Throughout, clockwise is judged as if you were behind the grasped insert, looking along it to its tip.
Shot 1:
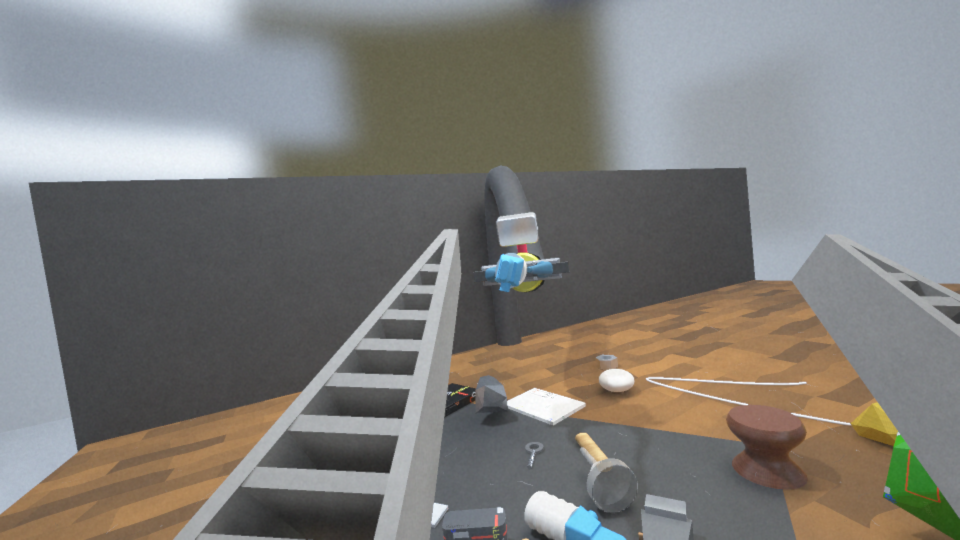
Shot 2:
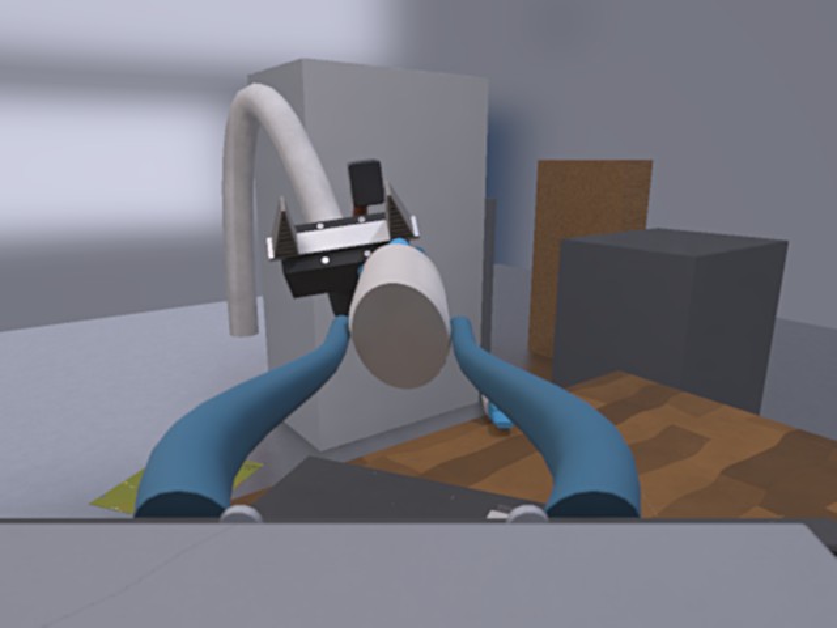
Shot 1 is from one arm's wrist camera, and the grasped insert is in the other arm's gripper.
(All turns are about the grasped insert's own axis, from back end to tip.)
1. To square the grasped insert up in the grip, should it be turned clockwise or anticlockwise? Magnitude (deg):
Clockwise, 19.2°
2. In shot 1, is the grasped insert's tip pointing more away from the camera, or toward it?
Toward
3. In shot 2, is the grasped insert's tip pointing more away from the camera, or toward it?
Away
